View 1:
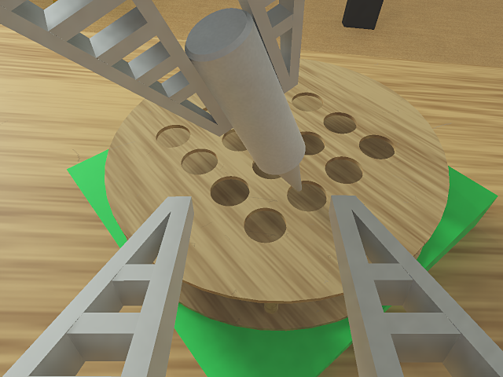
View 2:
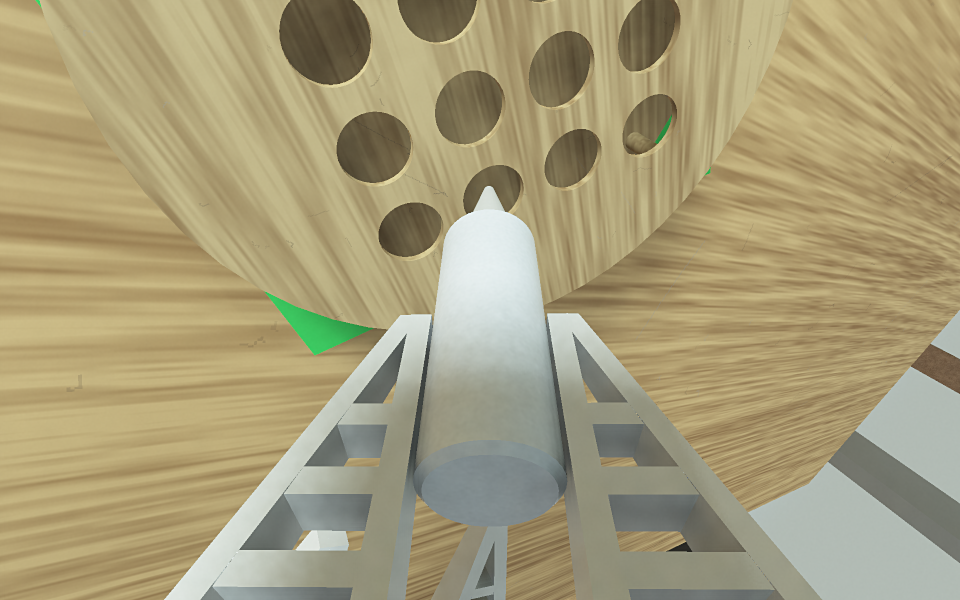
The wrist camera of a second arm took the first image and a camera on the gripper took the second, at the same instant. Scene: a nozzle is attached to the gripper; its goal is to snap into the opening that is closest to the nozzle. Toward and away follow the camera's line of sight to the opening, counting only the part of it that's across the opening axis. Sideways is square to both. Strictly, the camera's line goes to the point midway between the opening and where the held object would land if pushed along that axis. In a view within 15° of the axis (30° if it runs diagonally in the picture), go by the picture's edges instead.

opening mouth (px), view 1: [307, 195]
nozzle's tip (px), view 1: [299, 188]
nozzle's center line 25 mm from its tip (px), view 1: [278, 149]
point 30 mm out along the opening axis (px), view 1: [315, 133]
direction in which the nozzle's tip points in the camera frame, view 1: [0.35, 0.50, 0.79]
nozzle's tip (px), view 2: [488, 190]
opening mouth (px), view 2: [494, 196]
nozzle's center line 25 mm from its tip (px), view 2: [489, 255]
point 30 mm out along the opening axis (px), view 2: [556, 269]
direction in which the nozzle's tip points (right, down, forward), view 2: [0.01, -0.63, 0.77]
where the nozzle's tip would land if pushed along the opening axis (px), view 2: [485, 186]
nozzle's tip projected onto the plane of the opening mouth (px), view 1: [298, 192]

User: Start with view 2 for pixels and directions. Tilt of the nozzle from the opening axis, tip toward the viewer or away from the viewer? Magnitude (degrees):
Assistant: 14 degrees away

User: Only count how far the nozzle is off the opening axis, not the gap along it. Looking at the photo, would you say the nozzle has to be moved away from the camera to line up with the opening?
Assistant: Yes

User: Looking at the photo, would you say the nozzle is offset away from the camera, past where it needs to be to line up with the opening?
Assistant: No

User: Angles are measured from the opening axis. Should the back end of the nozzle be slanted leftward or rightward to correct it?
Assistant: It should be slanted rightward.

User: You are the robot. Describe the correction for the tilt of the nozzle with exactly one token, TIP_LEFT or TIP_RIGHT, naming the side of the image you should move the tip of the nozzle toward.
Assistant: TIP_LEFT
